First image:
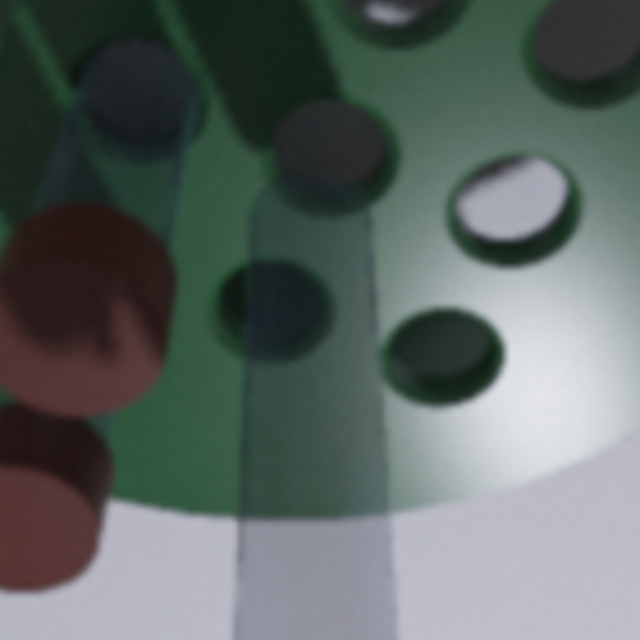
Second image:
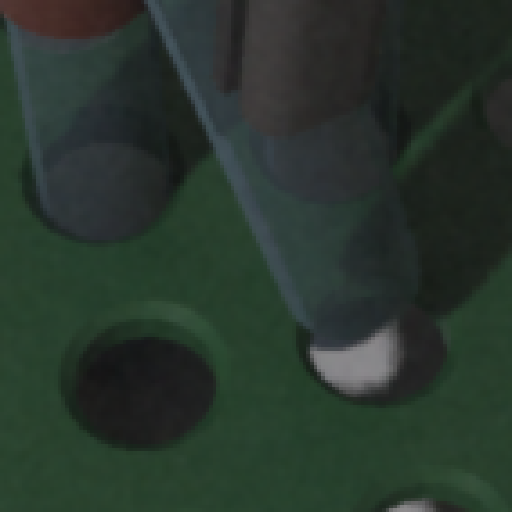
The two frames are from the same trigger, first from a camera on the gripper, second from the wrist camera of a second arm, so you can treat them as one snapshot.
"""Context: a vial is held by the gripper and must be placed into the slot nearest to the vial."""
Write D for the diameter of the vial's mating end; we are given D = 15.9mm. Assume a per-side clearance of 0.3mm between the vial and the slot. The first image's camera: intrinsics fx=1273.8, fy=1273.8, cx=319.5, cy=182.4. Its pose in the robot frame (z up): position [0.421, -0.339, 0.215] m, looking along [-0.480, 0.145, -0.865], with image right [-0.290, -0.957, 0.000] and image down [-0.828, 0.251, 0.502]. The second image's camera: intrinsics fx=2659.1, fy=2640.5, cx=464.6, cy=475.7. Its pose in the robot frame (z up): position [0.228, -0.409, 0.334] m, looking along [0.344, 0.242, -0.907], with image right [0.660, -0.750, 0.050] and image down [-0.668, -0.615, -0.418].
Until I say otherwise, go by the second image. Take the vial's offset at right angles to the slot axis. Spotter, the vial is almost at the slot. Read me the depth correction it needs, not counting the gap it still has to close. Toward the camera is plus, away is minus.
+1 mm
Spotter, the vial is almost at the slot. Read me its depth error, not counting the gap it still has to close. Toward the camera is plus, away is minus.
-1 mm
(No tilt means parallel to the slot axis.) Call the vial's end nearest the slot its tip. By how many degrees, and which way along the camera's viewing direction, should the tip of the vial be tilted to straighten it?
6.7° toward the camera
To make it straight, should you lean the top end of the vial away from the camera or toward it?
away
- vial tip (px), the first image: (310, 212)
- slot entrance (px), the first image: (330, 158)
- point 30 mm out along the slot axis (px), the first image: (332, 281)
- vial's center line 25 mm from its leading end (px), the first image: (312, 357)
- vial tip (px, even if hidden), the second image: (352, 278)
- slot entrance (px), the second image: (379, 332)
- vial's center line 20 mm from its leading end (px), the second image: (324, 206)
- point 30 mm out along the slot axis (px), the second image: (385, 200)
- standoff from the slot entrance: 11 mm
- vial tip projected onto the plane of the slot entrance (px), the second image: (351, 323)
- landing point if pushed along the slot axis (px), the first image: (311, 172)
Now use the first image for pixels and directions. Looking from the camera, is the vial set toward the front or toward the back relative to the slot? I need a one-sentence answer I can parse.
It is set toward the back.
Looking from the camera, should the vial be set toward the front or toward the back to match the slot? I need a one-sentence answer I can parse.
It should be set toward the front.
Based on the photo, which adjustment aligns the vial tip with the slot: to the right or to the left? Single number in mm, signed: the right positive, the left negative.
3
